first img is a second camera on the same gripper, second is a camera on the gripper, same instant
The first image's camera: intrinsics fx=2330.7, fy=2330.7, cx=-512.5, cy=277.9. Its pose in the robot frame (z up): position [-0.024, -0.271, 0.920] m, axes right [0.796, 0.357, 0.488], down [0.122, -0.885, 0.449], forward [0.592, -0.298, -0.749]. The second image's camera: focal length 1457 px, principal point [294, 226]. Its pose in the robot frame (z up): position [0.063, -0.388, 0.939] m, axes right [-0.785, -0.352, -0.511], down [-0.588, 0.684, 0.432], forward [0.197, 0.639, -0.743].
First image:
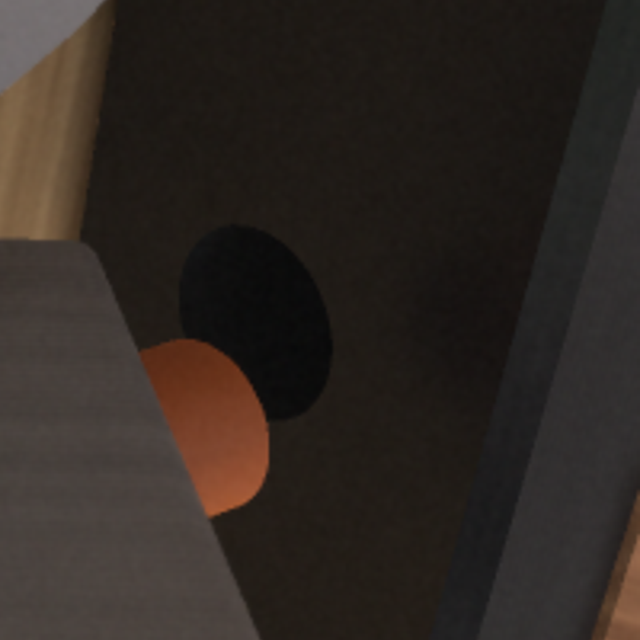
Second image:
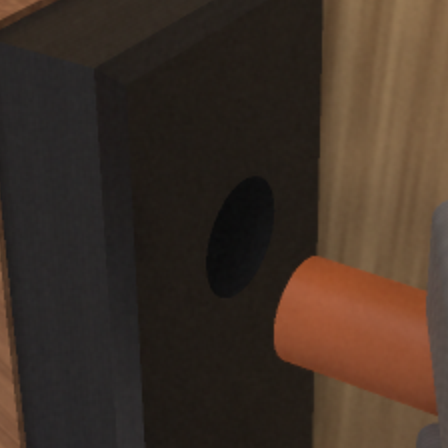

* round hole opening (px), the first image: [252, 323]
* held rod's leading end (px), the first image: [202, 423]
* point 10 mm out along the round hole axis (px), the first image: [123, 367]
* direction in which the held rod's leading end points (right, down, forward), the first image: [0.87, -0.24, 0.43]
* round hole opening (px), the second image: [241, 237]
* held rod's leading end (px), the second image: [302, 308]
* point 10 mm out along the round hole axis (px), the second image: [334, 267]
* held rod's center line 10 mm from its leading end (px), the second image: [404, 343]
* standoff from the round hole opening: 10.6 mm
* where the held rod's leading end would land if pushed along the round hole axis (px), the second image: [201, 274]
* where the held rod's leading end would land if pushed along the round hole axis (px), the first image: [342, 373]
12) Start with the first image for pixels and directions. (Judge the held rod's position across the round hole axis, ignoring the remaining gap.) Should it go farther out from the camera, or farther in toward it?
Farther out from the camera, 5.2 mm.
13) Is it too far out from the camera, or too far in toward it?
Too far in toward the camera, 5.2 mm.
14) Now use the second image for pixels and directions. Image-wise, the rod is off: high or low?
Low
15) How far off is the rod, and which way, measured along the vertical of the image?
4.3 mm toward the bottom
